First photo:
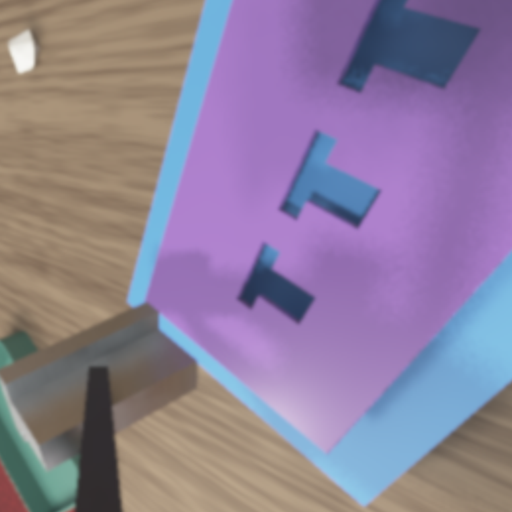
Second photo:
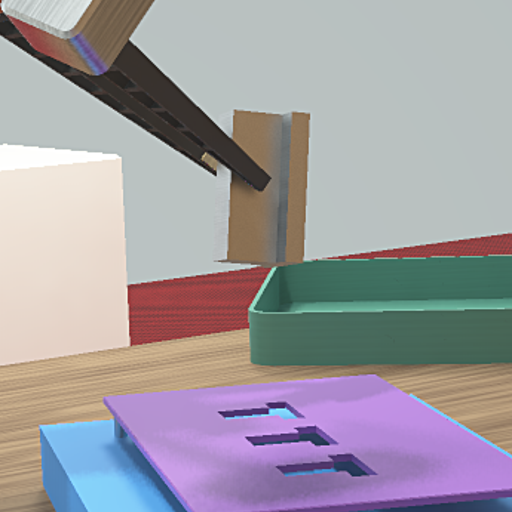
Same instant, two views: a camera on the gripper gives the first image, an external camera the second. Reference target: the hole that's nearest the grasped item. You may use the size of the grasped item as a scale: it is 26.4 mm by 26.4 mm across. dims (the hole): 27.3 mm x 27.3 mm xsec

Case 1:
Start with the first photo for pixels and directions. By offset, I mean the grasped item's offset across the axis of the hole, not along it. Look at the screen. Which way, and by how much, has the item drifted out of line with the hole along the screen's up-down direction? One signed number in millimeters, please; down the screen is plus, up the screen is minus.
+2 mm
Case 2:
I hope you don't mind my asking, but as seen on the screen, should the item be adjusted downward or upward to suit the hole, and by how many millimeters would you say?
Upward, 2 mm
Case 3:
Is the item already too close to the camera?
No
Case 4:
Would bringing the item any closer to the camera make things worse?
No
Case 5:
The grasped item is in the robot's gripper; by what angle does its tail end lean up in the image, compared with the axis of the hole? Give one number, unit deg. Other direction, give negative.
0
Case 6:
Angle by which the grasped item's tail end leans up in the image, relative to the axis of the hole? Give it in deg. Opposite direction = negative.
0
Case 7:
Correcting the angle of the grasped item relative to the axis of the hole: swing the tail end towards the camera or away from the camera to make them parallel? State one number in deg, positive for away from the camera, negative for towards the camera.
-14
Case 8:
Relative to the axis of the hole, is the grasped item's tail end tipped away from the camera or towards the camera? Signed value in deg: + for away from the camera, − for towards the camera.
14
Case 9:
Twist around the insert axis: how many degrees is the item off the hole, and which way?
11°, counterclockwise
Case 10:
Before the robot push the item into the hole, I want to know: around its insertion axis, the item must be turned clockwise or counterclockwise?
Clockwise
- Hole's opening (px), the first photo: [277, 290]
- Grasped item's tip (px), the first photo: [171, 352]
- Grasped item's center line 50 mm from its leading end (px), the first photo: [33, 422]
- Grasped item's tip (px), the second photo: [253, 262]
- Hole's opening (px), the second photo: [258, 412]
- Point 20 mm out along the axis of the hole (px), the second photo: [257, 358]
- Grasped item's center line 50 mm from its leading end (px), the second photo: [259, 124]
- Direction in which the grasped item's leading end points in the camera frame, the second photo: [-0.04, 1.00, -0.01]
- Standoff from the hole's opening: 54 mm
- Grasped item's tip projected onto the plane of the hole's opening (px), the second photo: [257, 407]
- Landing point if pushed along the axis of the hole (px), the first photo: [266, 303]
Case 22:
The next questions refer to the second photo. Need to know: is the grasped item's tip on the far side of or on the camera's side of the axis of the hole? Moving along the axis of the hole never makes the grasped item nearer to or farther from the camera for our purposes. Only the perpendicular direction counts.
Far side
